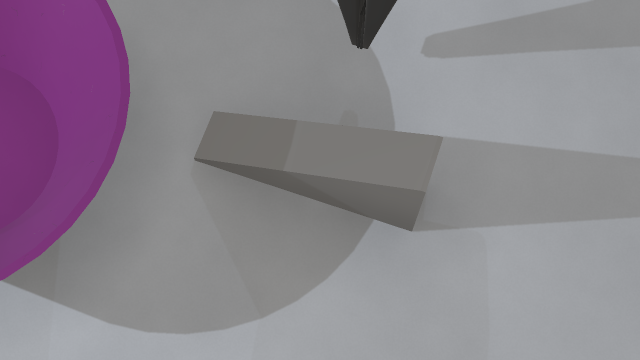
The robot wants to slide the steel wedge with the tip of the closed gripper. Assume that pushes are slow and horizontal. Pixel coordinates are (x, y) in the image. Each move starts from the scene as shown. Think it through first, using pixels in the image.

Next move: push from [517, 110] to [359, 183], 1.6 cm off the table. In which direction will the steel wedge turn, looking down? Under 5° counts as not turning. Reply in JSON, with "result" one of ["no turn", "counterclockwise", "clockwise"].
Center of mass: [344, 167]
Looking along the push, its line passes 0.8 cm left of the center of mass.
Pushing on the left turns it clockwise.
Answer: {"result": "clockwise"}

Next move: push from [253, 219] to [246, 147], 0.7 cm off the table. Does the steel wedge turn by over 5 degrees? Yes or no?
Center of mass: [344, 167]
Looking along the push, its line passes 3.9 cm left of the center of mass.
Pushing on the left turns it clockwise.
Answer: Yes
